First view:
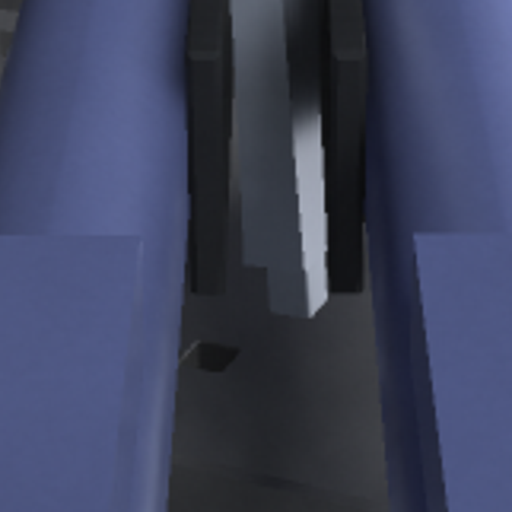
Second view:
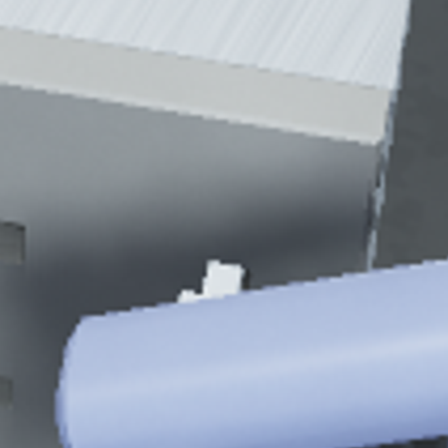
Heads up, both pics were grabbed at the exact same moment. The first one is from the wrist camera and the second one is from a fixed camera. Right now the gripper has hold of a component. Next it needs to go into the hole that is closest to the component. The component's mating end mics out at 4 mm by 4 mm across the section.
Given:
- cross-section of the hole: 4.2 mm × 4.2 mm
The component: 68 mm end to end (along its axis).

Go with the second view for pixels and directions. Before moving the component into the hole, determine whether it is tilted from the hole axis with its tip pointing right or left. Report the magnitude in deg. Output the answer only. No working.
2° right
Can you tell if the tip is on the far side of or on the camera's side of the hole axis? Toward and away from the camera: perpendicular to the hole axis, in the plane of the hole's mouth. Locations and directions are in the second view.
camera's side
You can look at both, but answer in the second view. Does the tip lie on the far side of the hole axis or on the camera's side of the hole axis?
camera's side
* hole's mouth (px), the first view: (209, 356)
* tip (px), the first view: (298, 305)
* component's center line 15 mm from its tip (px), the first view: (286, 146)
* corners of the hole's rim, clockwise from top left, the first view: (198, 339), (240, 348), (220, 372), (177, 363)
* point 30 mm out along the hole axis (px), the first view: (193, 49)
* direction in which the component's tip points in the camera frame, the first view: [0.07, 0.95, 0.29]
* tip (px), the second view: (225, 274)
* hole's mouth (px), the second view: (230, 279)
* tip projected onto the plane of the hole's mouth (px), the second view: (234, 229)
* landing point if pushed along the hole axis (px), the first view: (301, 374)
